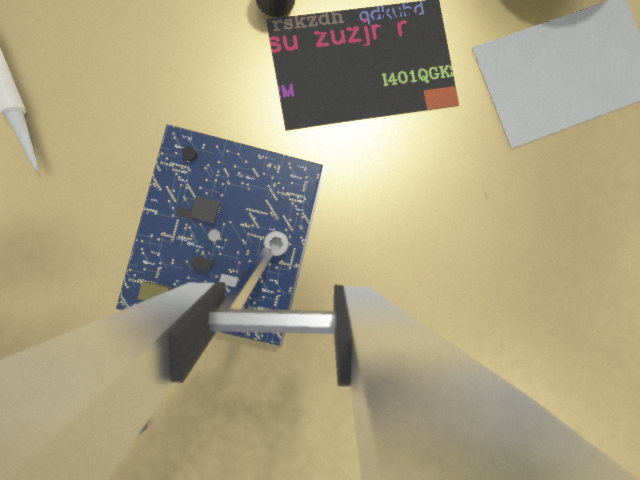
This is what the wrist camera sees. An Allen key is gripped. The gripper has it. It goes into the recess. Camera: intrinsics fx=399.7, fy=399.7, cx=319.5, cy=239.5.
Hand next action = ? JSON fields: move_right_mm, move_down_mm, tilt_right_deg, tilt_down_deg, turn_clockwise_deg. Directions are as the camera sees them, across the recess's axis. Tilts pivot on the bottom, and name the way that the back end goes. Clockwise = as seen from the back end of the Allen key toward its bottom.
{"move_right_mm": 3.6, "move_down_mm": -4.2, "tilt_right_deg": 5, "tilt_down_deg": -13, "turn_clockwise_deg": 13}
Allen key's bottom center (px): x=267, y=253
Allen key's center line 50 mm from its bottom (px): x=243, y=289
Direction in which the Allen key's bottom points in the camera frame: [0.01, -0.17, 0.98]
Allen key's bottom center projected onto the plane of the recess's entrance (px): x=267, y=253
